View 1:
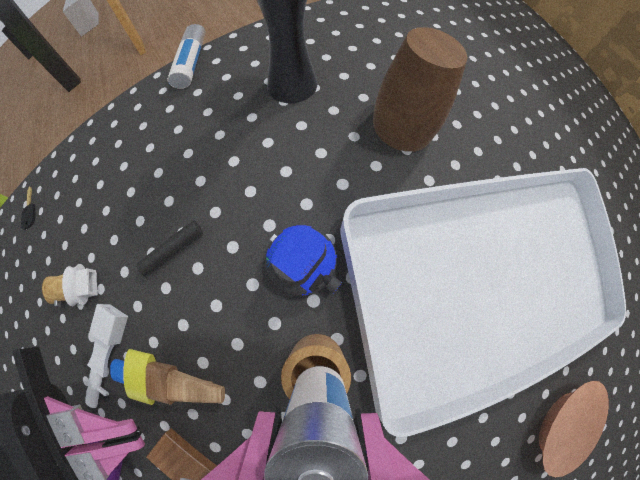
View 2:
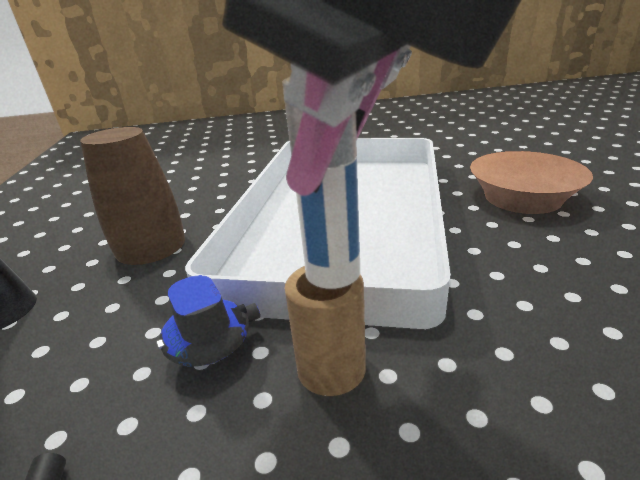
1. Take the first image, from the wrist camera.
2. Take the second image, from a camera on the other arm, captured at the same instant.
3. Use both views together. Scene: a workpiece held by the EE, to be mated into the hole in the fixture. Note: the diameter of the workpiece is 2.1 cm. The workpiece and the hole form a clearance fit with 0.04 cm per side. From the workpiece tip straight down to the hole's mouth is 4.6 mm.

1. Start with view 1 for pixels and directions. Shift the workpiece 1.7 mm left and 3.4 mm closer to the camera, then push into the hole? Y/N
Yes. It's already straight, so go ahead.
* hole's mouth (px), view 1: [315, 379]
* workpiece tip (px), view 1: [319, 389]
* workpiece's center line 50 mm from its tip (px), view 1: [317, 441]
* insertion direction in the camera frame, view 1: [0.00, 0.22, 0.98]
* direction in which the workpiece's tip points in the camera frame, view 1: [0.01, 0.22, 0.98]
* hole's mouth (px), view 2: [324, 282]
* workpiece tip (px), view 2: [333, 272]
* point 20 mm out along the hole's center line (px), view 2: [320, 238]
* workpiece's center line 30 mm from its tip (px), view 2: [327, 201]
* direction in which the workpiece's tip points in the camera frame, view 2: [0.07, 0.84, 0.54]
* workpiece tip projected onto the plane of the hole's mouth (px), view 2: [333, 281]
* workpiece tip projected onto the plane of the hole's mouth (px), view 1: [319, 386]

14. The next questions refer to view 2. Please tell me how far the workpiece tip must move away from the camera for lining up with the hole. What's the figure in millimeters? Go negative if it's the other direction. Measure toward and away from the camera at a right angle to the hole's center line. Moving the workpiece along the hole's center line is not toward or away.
-0.1
